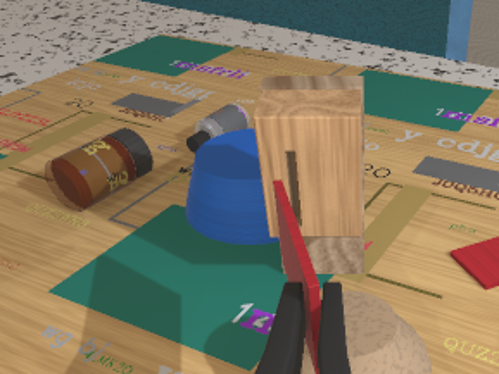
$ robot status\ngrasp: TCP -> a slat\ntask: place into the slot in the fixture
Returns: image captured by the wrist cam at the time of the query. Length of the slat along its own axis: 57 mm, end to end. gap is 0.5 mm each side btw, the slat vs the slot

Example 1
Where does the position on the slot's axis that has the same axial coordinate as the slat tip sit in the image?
(286, 233)
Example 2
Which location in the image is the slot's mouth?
(294, 190)
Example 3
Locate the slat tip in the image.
(282, 222)
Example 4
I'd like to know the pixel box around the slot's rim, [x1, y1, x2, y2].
[285, 150, 302, 226]
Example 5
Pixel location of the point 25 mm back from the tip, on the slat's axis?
(295, 264)
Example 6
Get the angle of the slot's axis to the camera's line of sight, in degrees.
30
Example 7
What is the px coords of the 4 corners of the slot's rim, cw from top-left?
(285, 150), (295, 150), (302, 226), (292, 226)
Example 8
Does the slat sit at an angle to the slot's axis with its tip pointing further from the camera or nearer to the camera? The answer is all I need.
further
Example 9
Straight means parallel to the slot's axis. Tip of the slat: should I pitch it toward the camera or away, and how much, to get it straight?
Toward, 6°
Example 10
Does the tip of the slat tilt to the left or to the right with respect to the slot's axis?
left
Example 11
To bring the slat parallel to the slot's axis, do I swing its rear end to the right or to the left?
left
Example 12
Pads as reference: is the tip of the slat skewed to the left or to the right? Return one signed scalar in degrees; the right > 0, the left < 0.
-16
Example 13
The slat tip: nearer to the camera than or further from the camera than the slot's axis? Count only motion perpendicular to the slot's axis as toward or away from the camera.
nearer
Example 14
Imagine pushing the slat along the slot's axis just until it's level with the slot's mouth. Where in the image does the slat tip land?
(290, 180)
